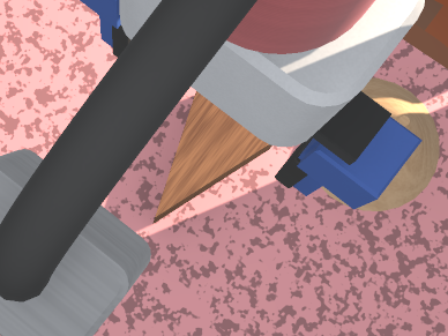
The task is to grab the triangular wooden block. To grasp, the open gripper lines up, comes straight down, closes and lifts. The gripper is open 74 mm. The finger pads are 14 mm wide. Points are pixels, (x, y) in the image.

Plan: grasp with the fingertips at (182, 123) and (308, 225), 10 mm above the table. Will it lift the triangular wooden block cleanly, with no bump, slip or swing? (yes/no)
no
